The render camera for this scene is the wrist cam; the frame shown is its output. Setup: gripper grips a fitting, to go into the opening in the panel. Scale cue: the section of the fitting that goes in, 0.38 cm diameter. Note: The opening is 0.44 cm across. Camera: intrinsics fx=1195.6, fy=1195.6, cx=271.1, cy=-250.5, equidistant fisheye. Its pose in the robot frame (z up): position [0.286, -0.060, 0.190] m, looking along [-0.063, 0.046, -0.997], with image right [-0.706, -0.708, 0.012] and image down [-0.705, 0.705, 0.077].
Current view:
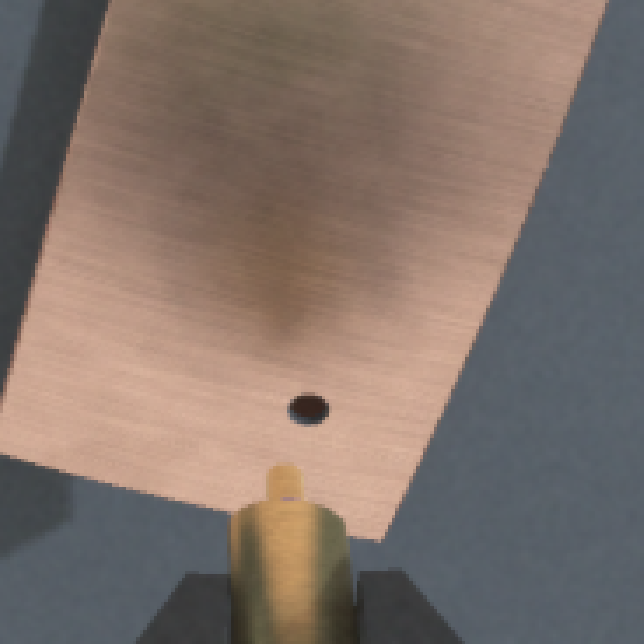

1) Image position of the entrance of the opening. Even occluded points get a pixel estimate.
[308, 409]
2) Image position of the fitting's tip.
[284, 474]
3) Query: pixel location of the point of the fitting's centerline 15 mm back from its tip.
[291, 584]
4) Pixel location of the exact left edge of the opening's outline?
[289, 411]
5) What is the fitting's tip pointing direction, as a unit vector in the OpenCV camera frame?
[-0.03, -0.22, 0.98]
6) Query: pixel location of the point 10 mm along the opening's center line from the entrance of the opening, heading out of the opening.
[312, 463]
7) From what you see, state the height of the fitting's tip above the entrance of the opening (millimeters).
12
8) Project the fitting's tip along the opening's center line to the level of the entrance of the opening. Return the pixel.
[282, 410]
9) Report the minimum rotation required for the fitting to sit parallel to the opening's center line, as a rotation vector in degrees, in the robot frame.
[5, 7, 0]
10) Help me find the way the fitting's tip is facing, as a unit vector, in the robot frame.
[0.11, -0.08, -0.99]
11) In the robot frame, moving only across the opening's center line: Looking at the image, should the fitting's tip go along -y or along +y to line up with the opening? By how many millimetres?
2 mm -y
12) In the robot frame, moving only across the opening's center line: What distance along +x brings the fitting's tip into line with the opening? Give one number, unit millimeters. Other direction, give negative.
-2
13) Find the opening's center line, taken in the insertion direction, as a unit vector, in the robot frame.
[0.00, 0.00, -1.00]
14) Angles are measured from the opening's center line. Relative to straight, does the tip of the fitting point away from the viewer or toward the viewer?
toward
